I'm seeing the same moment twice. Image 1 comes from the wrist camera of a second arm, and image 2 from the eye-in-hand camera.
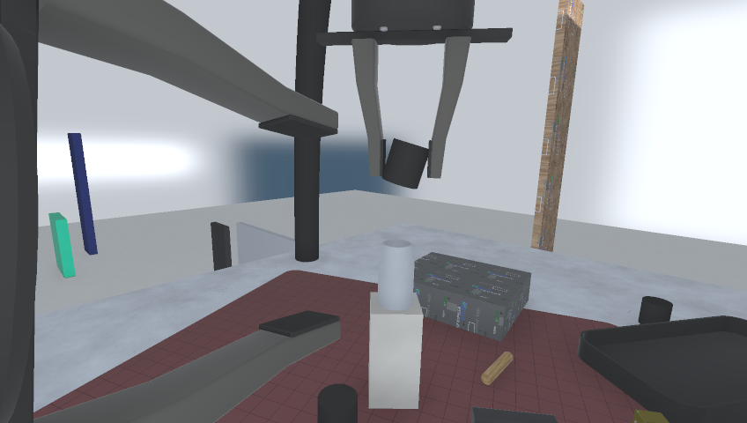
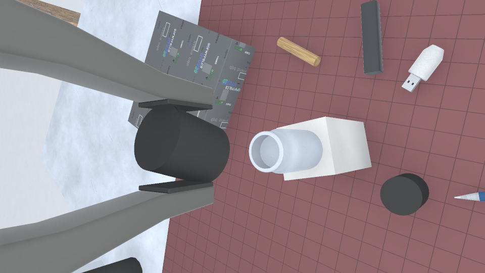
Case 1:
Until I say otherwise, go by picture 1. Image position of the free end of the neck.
(397, 243)
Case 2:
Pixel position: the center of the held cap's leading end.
(399, 183)
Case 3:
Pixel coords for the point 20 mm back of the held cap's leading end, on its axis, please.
(407, 157)
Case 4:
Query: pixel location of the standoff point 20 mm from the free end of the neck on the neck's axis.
(398, 217)
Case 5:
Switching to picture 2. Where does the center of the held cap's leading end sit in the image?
(206, 154)
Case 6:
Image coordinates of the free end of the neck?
(264, 151)
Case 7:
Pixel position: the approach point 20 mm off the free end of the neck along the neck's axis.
(243, 152)
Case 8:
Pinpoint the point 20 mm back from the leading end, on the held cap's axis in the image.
(175, 143)
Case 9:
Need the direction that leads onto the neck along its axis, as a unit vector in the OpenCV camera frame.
[0.61, 0.01, 0.79]
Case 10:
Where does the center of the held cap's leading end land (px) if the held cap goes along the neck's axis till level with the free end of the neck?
(262, 151)
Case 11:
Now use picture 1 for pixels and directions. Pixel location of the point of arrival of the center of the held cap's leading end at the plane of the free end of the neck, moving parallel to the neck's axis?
(397, 242)
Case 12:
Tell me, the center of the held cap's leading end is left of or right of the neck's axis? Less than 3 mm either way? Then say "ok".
ok
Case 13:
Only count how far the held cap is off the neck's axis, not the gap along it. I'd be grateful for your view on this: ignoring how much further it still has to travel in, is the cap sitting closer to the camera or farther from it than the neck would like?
farther
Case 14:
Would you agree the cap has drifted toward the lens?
No
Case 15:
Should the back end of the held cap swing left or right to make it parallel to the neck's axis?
Left
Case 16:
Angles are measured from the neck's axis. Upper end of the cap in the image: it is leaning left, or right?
right
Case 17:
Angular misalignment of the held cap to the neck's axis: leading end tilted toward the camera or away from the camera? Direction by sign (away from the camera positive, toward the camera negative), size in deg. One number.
+1
